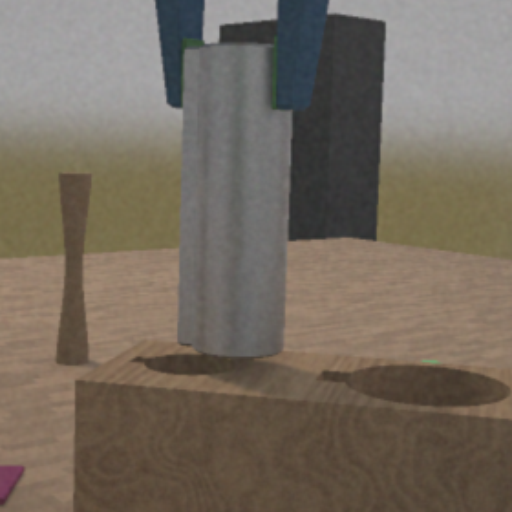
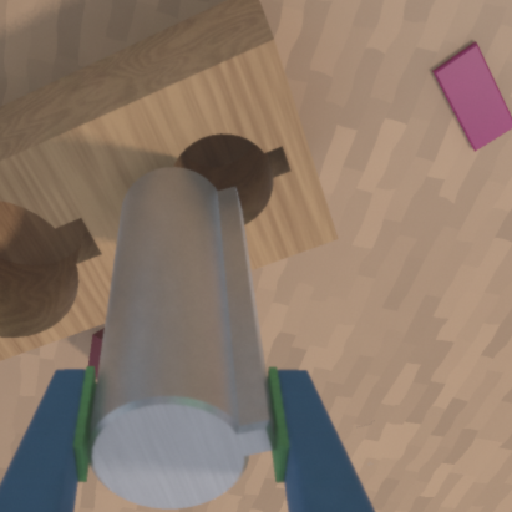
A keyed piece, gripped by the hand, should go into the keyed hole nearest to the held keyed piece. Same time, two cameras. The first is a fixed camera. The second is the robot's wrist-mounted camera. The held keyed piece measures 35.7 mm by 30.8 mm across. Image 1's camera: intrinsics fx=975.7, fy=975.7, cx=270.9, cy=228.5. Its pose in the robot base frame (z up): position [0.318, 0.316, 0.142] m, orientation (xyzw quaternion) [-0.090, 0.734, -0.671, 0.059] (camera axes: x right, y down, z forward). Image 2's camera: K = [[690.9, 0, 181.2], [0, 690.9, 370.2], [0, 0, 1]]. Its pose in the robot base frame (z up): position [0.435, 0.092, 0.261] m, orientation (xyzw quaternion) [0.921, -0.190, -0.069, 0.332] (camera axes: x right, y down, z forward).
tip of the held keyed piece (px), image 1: (237, 349)
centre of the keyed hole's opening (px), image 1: (190, 364)
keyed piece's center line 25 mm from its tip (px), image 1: (240, 275)
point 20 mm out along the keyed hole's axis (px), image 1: (192, 305)
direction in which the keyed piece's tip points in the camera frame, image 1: [-0.03, 1.00, 0.09]
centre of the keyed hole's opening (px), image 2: (221, 184)
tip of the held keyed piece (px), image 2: (172, 214)
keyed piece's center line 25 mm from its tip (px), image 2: (172, 257)
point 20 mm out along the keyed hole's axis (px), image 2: (224, 215)
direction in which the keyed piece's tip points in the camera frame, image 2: [0.00, -0.64, 0.77]
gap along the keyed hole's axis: 0.62 cm
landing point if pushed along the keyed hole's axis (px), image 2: (172, 205)
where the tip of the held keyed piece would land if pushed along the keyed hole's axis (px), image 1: (237, 367)

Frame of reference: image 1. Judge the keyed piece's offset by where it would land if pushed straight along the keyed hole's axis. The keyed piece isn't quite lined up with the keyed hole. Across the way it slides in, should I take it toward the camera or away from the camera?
away

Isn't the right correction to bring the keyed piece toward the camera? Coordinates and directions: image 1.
No

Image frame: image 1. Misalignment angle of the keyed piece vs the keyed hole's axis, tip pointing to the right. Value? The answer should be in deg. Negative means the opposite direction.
0

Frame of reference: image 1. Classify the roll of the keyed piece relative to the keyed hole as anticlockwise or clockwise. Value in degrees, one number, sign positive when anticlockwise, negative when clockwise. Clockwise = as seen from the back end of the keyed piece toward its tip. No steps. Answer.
-7

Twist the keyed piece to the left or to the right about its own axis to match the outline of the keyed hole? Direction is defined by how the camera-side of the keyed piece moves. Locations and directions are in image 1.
right

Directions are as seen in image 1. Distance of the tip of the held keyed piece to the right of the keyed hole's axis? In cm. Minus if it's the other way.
1.58

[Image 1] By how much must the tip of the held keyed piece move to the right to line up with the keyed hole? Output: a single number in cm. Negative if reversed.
-1.58

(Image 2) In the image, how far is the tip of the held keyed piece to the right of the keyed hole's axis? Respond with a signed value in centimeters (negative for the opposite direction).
-1.50

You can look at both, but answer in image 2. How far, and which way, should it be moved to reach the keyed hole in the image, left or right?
15.0 mm right
